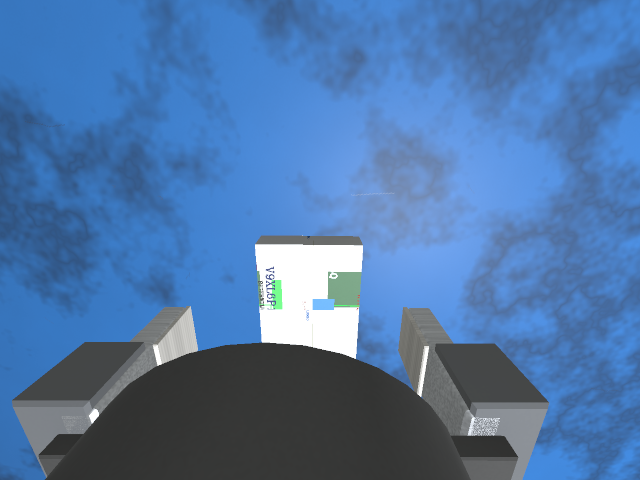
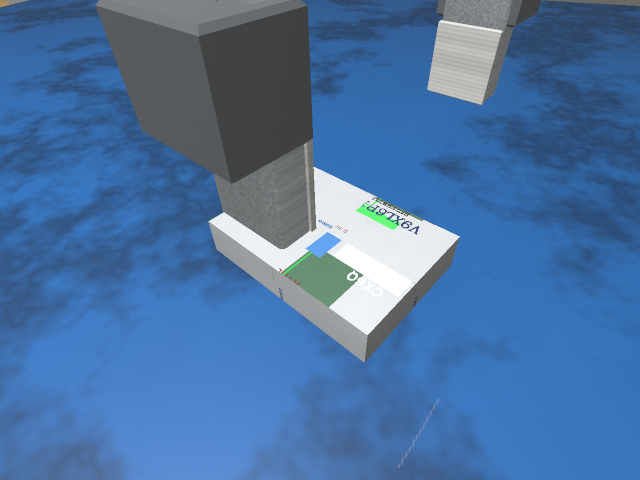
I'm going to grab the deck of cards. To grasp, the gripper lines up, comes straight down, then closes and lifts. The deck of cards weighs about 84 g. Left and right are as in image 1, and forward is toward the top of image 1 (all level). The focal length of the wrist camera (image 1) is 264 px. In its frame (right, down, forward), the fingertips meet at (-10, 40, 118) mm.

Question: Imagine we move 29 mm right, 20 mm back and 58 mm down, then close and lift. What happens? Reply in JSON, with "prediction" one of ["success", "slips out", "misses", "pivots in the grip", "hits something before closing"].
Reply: {"prediction": "hits something before closing"}

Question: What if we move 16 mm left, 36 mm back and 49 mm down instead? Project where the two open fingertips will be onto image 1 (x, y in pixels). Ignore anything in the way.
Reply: (212, 328) and (350, 329)

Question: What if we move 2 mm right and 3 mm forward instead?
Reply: (197, 323) and (404, 324)

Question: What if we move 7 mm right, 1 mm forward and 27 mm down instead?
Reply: (230, 295) and (399, 296)

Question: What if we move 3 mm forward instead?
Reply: (194, 323) and (400, 324)
